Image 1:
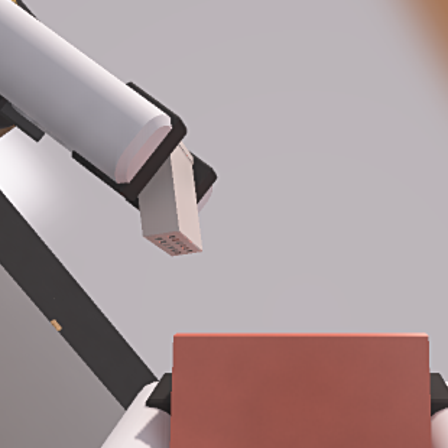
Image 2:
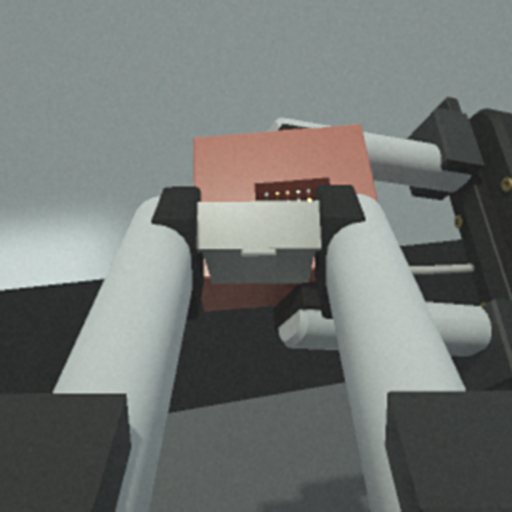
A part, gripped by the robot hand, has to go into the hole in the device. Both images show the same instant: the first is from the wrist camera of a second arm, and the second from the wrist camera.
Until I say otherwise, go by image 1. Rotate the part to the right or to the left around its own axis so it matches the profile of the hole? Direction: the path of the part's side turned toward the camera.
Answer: Right

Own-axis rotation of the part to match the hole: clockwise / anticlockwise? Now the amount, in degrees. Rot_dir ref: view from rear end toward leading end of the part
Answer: Anticlockwise, 4 deg

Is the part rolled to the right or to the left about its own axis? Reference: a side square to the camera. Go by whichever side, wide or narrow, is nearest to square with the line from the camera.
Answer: Left

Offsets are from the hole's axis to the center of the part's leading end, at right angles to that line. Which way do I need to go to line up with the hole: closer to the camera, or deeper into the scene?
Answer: Closer to the camera.

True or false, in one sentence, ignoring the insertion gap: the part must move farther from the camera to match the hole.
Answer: False, it must not move farther from the camera.
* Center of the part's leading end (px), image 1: (174, 245)
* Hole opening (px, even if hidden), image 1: (302, 343)
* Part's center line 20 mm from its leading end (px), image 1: (165, 167)
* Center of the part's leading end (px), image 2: (259, 264)
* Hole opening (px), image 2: (293, 194)
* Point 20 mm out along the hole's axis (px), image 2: (293, 155)
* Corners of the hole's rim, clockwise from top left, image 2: (254, 183), (329, 177), (333, 205), (256, 211)
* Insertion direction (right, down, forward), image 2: [0.05, 0.59, 0.81]
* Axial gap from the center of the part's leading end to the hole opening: 0.0248 m
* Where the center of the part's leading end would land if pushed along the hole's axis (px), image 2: (263, 304)
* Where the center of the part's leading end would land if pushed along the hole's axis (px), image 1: (172, 346)

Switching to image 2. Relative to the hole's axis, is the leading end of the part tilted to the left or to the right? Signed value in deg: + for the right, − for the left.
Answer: -1

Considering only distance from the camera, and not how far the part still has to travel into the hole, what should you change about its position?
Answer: Move it farther from the camera

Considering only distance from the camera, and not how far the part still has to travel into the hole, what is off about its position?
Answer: It is too close to the camera
